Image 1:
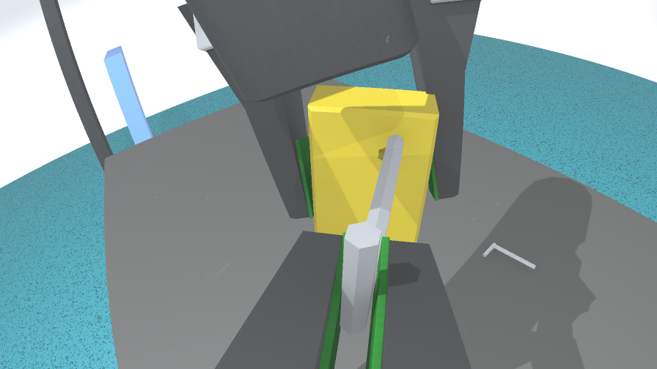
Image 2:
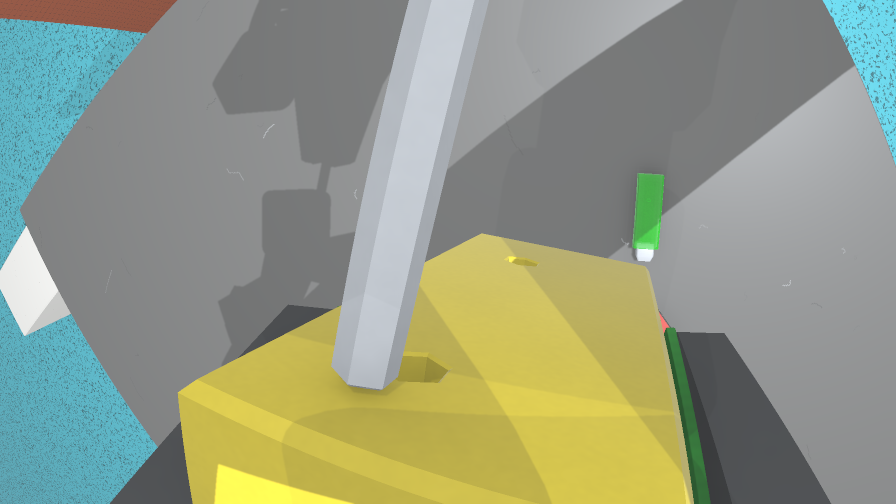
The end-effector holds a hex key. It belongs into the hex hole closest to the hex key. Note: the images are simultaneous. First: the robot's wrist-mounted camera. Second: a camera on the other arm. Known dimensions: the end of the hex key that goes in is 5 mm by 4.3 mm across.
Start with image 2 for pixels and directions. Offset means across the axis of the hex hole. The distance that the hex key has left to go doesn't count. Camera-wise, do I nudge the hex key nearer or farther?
farther
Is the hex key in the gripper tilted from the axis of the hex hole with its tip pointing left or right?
left
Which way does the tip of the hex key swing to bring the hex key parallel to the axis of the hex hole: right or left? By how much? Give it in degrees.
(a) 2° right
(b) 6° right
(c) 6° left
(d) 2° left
b
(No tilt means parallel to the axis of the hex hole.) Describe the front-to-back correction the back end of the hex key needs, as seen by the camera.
Leaning away from the camera
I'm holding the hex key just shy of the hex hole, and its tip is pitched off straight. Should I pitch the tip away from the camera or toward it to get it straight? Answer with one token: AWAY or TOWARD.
TOWARD
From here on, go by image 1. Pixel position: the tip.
[396, 141]
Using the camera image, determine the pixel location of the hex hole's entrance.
[387, 155]
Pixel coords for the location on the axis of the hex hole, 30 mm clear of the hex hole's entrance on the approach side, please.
[384, 229]
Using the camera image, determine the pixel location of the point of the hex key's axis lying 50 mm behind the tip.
[361, 288]
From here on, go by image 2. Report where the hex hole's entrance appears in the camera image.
[414, 366]
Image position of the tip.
[364, 375]
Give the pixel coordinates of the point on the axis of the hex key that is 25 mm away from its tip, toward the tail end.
[442, 26]
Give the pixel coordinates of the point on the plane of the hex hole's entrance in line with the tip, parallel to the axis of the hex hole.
[363, 385]
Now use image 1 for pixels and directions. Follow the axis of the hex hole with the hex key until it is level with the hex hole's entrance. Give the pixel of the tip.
[396, 139]
